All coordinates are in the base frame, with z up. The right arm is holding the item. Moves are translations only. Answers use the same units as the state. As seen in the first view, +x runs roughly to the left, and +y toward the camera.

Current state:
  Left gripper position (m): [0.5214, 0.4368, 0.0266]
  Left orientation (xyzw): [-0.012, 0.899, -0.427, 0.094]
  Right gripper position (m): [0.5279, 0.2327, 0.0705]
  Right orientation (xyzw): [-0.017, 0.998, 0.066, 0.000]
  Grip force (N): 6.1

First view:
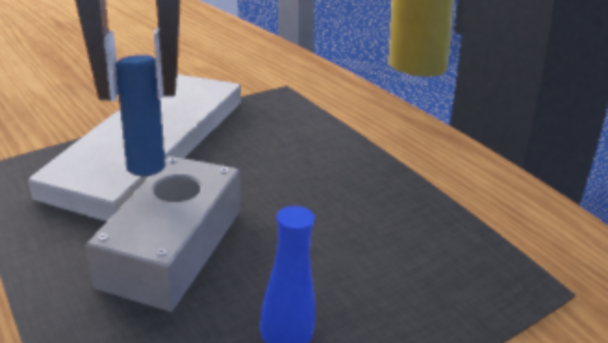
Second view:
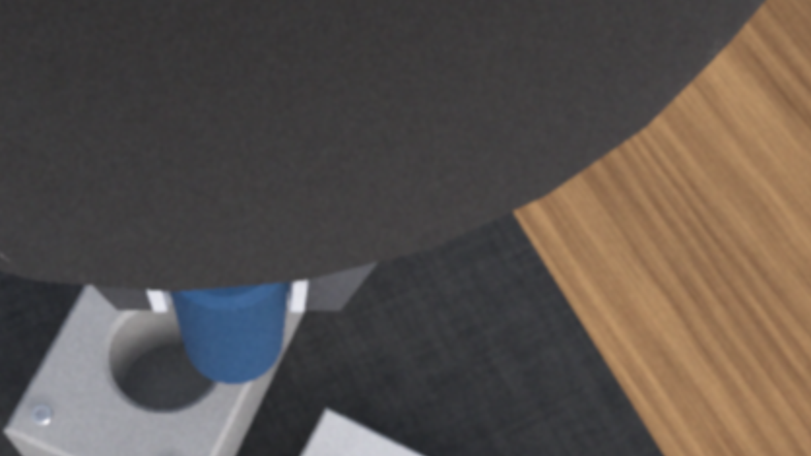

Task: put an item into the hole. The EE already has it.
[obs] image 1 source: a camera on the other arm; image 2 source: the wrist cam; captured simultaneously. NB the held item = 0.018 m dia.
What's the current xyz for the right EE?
[0.5279, 0.2327, 0.0705]
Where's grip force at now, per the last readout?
6.1 N
